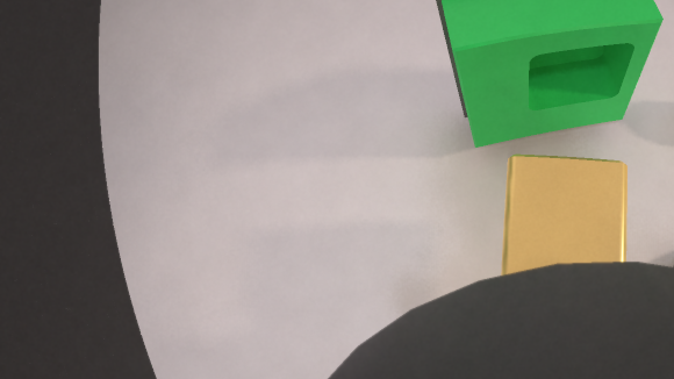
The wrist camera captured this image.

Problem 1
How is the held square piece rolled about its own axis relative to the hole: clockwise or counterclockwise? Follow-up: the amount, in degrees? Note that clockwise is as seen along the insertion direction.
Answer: 1 degree counterclockwise

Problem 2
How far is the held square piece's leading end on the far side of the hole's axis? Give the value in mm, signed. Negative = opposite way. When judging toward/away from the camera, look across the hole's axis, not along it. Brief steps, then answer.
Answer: Tip at [564, 175], hole at [578, 78]
Gap along the axis ≈ 42.9 mm
Pushed straight in, it lands at [534, 75]
Its miss has a component of 15.0 px towards the camera
Scale that way ≈ 1.37 px/mm
Offset = 15.0 / 1.37 = 10.9 mm
=> -10.9

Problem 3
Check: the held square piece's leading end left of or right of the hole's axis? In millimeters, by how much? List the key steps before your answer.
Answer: Tip at [564, 175], hole at [578, 78]
Gap along the axis ≈ 42.9 mm
Pushed straight in, it lands at [534, 75]
Its miss has a component of 40.9 px left
Scale that way ≈ 2.6 px/mm
Offset = 40.9 / 2.6 = 15.7 mm
=> 15.7 mm left

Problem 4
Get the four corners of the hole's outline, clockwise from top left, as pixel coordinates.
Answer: [529, 56], [636, 42], [617, 97], [528, 112]

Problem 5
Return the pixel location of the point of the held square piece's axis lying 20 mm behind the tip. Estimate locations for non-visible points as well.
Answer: [562, 231]

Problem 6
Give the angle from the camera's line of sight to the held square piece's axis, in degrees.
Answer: 71

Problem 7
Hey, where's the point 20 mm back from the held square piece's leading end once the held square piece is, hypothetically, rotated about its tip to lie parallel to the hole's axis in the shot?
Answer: [579, 229]
